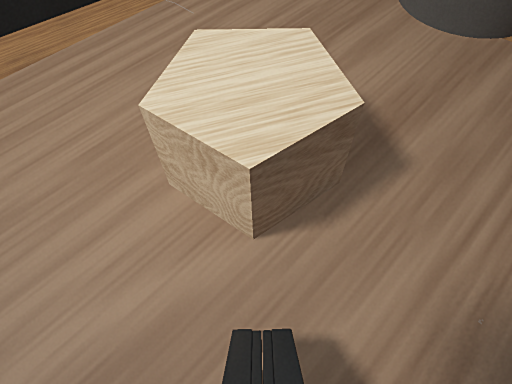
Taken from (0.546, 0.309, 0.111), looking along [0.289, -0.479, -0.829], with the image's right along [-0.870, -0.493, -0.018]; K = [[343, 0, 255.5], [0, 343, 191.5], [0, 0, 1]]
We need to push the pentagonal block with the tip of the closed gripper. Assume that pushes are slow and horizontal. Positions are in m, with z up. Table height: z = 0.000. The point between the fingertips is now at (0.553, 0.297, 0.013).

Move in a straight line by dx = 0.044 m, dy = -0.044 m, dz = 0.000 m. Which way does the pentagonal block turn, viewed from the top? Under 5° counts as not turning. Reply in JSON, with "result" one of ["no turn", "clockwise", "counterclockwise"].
{"result": "clockwise"}

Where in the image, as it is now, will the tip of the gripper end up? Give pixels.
(214, 175)

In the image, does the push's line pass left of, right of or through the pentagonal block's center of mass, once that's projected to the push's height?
Left of it

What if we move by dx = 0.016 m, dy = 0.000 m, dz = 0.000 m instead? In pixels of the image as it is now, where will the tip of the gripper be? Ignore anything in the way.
(210, 327)

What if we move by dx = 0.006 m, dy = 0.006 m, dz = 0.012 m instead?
(226, 361)

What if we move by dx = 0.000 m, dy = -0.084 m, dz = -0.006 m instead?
(367, 154)
